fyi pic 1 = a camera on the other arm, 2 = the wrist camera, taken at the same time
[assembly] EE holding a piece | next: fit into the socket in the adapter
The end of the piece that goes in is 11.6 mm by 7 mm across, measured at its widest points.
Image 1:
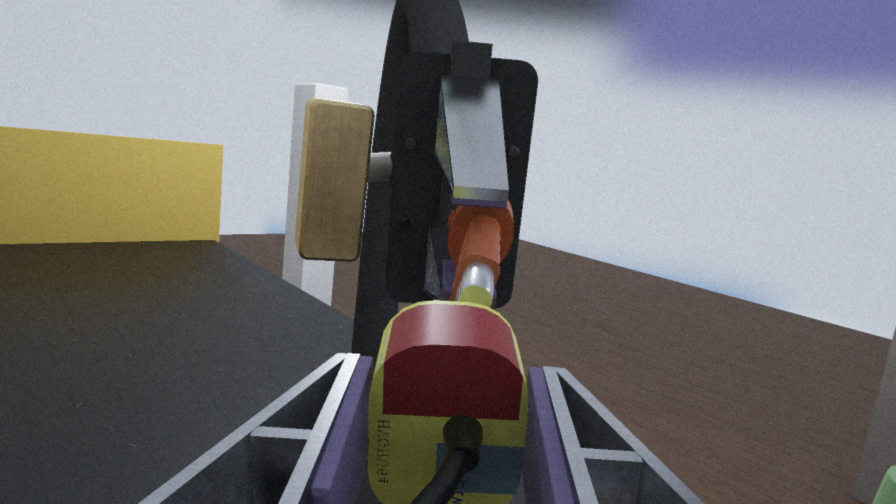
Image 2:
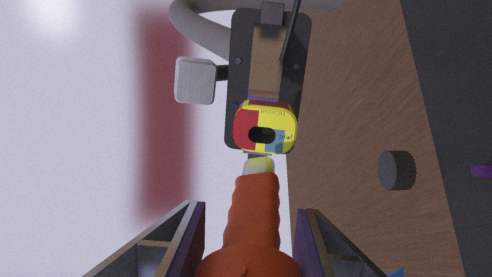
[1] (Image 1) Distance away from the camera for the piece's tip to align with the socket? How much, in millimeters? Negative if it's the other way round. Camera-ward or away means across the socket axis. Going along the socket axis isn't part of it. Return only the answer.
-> -0.5

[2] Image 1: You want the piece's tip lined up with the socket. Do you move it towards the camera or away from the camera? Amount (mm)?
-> Towards, 0.5 mm

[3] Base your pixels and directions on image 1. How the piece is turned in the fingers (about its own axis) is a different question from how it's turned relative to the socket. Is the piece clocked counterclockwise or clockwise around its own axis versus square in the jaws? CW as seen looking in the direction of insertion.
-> Counterclockwise

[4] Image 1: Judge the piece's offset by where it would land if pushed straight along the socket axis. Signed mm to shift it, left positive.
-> 2.9 mm

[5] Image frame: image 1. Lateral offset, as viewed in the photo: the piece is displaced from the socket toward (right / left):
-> Right

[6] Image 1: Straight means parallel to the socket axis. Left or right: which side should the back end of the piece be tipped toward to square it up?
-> Left

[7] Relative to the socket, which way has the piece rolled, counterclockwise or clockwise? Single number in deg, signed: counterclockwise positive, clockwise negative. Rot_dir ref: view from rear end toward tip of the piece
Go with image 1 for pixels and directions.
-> 16

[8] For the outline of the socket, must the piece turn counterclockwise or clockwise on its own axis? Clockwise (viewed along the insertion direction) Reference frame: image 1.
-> Clockwise
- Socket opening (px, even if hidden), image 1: (460, 373)
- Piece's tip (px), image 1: (472, 309)
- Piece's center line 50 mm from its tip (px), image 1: (480, 240)
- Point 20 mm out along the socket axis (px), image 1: (458, 323)
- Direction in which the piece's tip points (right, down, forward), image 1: [-0.08, 0.30, -0.95]
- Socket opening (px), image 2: (261, 135)
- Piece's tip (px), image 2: (259, 165)
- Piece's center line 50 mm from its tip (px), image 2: (248, 265)
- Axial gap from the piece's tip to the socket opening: 27.4 mm
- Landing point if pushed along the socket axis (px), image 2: (261, 141)
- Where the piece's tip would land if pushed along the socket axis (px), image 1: (478, 375)

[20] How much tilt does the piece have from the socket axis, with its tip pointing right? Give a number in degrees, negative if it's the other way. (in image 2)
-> 0
